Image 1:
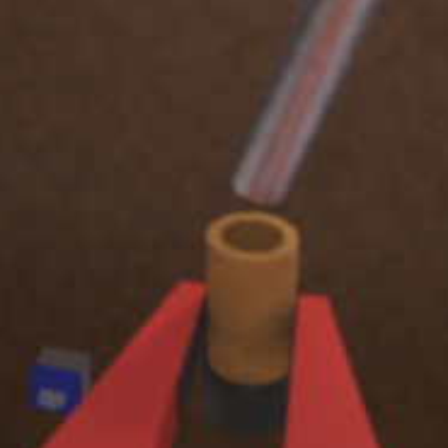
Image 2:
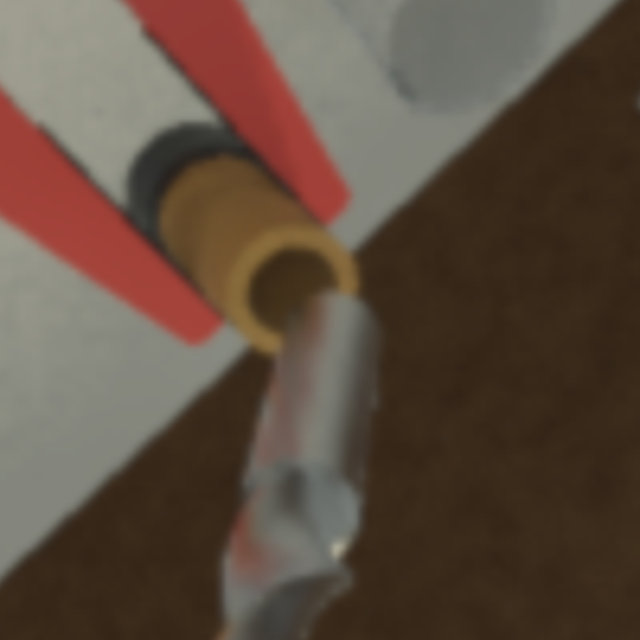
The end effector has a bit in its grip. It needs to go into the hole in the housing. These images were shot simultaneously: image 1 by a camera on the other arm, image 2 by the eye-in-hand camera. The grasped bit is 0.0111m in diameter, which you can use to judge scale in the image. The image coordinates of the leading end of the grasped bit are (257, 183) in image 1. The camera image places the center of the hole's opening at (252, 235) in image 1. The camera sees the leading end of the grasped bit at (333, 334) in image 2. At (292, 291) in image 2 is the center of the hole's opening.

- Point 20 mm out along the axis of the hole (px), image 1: (256, 136)
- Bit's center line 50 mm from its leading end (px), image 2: (298, 513)
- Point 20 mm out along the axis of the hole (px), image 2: (351, 349)
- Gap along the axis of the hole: 9.2 mm
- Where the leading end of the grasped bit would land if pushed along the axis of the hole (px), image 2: (306, 308)
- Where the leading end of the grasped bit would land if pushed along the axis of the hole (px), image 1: (255, 227)
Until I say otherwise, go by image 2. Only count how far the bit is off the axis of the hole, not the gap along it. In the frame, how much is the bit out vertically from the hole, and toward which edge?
2.4 mm, toward the bottom edge
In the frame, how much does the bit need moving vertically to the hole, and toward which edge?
2.4 mm, toward the top edge
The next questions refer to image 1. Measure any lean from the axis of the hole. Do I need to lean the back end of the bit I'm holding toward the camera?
No.
